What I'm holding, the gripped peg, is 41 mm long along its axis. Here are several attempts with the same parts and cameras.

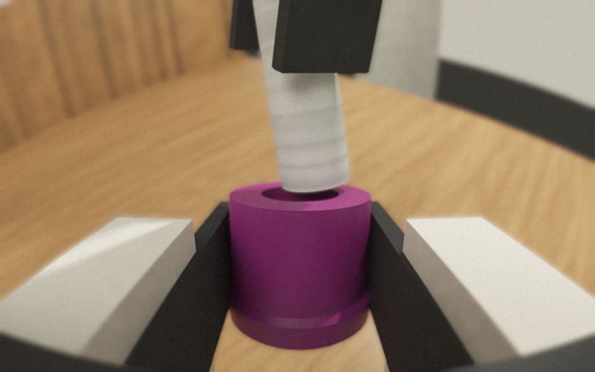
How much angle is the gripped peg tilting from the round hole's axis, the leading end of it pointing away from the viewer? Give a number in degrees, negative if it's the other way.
6

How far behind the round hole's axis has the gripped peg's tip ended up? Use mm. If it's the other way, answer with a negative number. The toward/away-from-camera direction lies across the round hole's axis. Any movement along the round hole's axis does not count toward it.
4.5
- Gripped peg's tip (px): (315, 181)
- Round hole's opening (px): (300, 193)
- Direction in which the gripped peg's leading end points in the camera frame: [0.14, 0.95, 0.28]

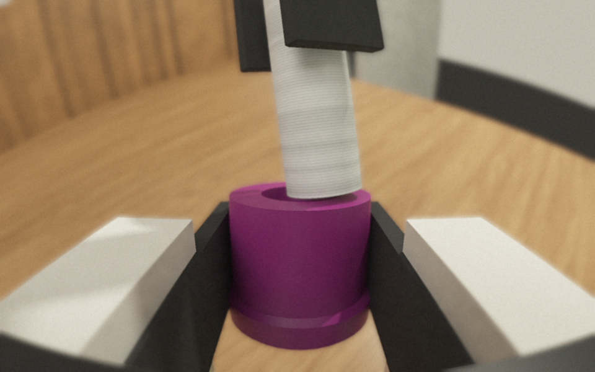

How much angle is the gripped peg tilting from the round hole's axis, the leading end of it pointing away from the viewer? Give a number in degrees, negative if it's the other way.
-1

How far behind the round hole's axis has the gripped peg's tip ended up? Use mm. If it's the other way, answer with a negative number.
-2.2
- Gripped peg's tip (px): (324, 189)
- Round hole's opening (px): (300, 193)
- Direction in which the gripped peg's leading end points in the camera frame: [0.12, 0.98, 0.16]

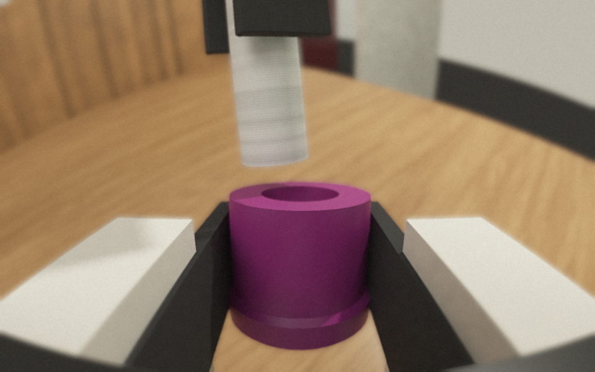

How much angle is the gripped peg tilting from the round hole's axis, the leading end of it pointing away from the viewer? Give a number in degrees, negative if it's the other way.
4

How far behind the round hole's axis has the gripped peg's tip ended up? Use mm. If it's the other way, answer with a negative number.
7.6
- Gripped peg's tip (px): (275, 159)
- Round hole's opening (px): (300, 193)
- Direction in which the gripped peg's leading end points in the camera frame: [0.09, 0.96, 0.26]

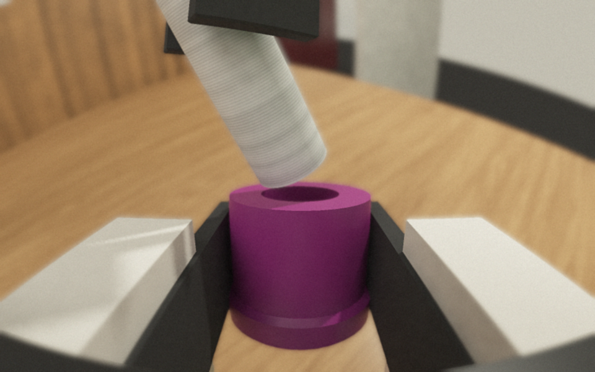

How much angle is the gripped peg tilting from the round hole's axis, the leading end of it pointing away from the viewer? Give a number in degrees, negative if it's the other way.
23

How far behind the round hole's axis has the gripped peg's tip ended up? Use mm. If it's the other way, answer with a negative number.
-1.2
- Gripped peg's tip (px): (292, 163)
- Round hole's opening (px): (300, 193)
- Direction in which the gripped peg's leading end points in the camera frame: [0.40, 0.76, 0.51]

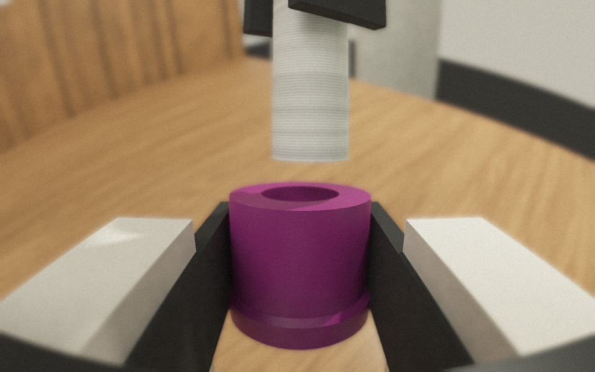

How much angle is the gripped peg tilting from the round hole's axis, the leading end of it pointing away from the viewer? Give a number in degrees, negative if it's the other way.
0

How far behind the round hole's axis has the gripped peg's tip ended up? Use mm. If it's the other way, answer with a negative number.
-1.5
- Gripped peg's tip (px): (309, 157)
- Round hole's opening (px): (300, 193)
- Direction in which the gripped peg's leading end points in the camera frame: [-0.01, 0.98, 0.19]

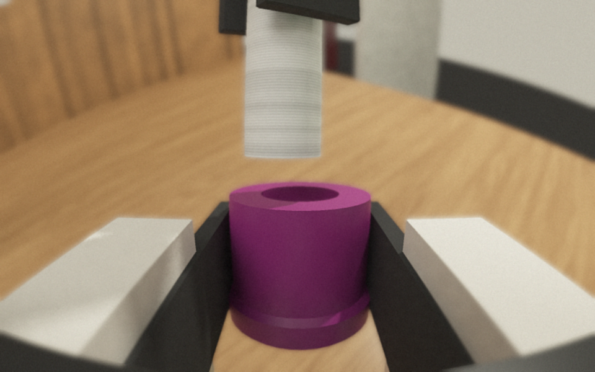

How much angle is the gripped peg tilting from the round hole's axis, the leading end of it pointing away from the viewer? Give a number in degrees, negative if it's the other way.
-1

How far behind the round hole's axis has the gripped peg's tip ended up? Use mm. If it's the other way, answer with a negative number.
-2.6
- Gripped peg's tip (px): (282, 155)
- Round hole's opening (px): (300, 193)
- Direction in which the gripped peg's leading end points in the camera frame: [-0.01, 0.99, 0.16]

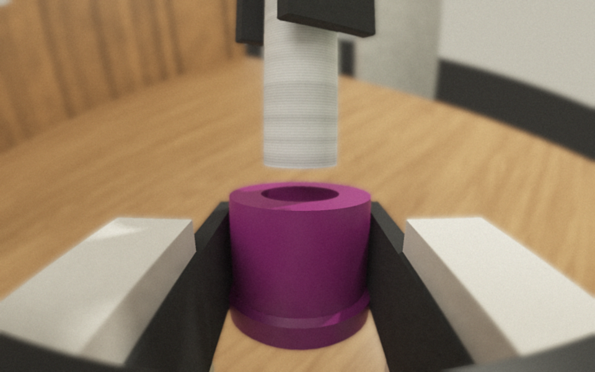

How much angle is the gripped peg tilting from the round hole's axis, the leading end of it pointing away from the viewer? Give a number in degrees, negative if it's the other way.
0

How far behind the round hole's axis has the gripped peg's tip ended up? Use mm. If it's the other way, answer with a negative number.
0.0
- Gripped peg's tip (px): (300, 164)
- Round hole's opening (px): (300, 193)
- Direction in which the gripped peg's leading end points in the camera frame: [-0.01, 0.98, 0.19]

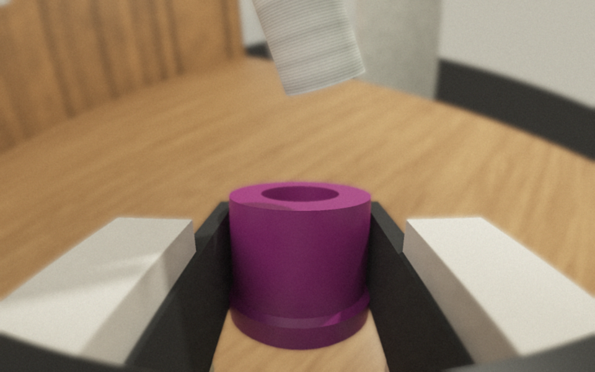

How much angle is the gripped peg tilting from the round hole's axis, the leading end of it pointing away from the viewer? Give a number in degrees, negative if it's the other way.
14

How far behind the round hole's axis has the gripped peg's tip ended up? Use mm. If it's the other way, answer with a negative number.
-7.7
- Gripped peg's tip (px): (325, 81)
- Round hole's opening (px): (300, 193)
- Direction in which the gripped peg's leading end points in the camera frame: [0.32, 0.86, 0.39]
